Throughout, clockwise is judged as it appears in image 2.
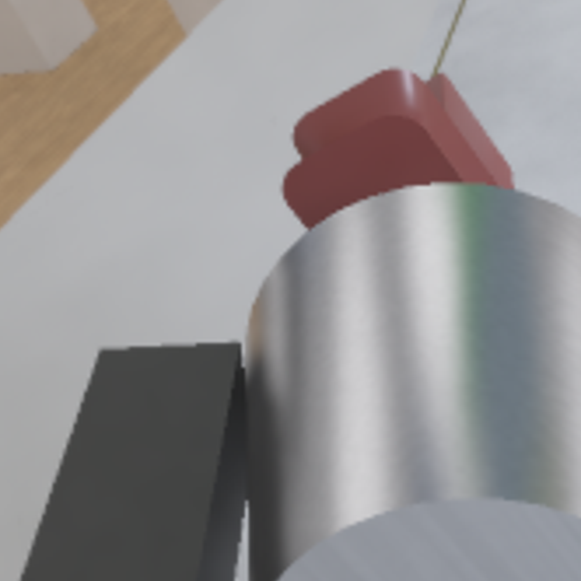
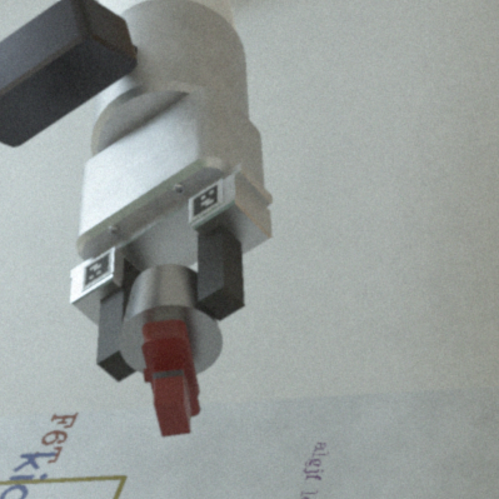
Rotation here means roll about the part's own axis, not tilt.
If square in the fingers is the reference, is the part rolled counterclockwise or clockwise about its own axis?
Clockwise

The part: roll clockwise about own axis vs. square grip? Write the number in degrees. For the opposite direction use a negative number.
30

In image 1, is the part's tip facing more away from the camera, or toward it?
Away

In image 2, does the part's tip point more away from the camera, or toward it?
Toward
